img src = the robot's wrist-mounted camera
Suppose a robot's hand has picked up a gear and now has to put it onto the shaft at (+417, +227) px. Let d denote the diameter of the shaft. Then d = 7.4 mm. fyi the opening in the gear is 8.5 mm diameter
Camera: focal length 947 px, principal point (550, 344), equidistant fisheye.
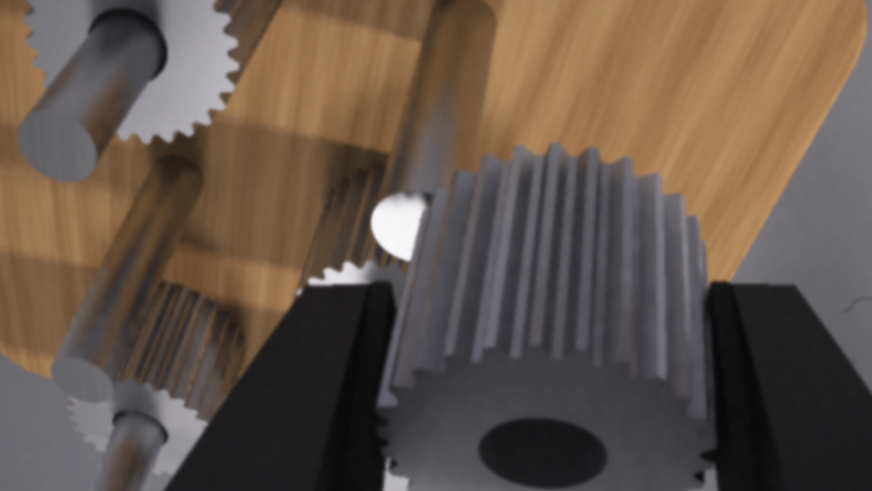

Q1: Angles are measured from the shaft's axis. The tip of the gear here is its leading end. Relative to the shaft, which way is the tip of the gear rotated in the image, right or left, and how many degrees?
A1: Right, 2 degrees
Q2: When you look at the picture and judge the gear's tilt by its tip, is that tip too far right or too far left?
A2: The tip is too far right.
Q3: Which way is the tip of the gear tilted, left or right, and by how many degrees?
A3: Right, 2 degrees
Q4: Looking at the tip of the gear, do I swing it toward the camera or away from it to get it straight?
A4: Away
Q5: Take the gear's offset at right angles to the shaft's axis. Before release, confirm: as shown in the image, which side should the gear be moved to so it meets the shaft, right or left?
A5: Left
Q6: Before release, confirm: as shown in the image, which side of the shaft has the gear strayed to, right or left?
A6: Right
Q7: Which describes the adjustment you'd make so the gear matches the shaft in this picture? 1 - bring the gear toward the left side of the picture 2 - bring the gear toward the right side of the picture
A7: 1
